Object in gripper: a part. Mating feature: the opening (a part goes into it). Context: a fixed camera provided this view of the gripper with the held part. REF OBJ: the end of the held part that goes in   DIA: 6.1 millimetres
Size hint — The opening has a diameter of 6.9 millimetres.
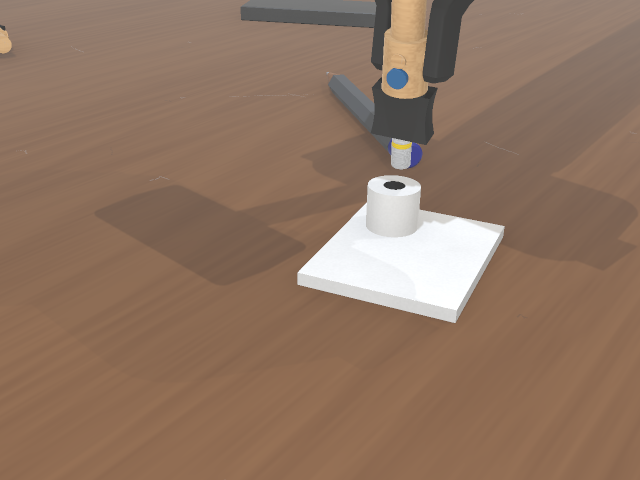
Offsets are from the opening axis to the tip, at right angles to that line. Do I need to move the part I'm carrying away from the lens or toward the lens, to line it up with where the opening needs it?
I need to move it toward the lens.
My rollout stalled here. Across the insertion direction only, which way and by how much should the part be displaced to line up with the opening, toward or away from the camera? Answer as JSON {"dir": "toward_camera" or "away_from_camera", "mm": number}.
{"dir": "toward_camera", "mm": 2.8}
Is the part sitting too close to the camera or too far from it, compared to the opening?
Too far
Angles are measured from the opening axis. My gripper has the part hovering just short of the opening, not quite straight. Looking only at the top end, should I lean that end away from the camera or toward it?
Away from the camera.
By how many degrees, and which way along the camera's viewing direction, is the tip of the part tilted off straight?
11° away from the camera
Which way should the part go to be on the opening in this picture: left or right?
left
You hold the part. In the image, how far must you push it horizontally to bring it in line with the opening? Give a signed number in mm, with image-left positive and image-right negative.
+1.5 mm
